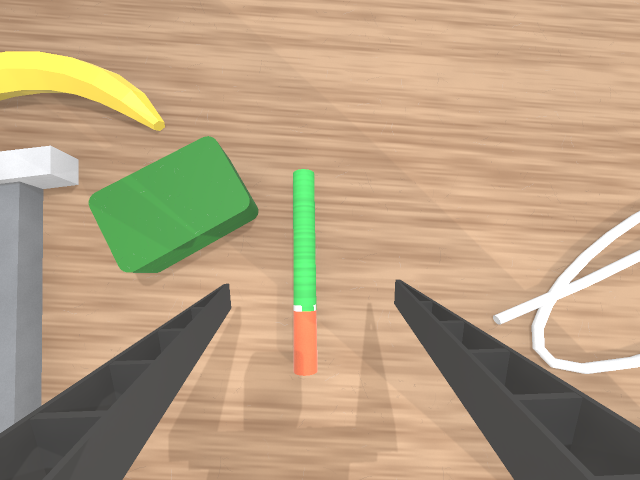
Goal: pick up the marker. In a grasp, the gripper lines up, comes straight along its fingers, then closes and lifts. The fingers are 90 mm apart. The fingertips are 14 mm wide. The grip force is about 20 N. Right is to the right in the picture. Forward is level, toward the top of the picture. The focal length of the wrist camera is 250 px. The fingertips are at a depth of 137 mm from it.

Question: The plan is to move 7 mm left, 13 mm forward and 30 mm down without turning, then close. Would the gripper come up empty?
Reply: Yes.
